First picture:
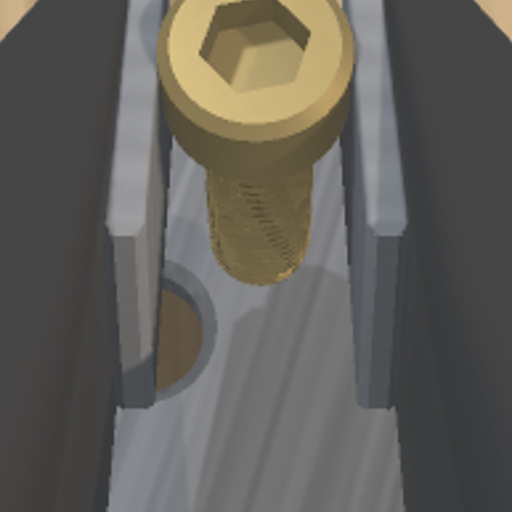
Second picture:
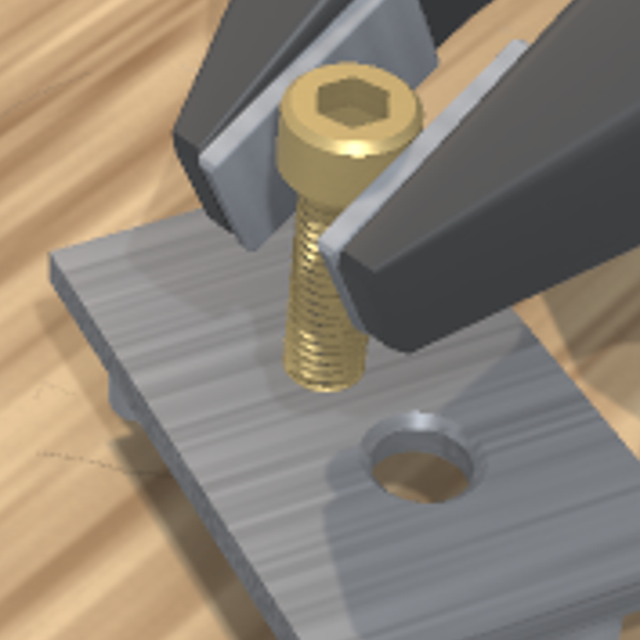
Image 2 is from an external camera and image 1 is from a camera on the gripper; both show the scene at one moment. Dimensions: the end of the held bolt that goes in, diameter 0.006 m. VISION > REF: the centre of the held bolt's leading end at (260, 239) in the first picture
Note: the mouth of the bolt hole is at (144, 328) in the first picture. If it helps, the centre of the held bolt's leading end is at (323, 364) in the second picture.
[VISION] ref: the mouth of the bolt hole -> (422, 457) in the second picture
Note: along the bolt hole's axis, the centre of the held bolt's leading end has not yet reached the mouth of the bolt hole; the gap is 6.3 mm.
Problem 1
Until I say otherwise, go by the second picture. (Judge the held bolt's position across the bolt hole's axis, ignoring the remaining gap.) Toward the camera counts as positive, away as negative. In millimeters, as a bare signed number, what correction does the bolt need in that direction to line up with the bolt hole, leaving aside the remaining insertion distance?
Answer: 2
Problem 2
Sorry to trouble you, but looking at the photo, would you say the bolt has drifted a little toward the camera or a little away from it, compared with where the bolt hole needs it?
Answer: away
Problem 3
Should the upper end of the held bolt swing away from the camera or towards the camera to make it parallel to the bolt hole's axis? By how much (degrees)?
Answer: away, 1.0°
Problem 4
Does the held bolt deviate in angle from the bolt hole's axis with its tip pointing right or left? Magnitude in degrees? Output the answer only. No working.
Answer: left, 1.2°
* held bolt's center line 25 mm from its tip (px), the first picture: (255, 44)
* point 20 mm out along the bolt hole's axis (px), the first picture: (127, 204)
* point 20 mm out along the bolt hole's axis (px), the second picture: (446, 255)
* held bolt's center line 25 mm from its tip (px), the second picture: (352, 103)
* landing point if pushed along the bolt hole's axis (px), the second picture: (318, 425)
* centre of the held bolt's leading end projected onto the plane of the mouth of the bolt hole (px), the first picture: (258, 275)
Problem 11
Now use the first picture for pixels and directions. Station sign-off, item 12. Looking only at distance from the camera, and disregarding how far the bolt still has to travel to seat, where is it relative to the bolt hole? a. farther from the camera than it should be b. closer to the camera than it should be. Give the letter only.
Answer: a
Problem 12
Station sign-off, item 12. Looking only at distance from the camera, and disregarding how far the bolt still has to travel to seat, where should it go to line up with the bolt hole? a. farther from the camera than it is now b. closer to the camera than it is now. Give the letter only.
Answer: b
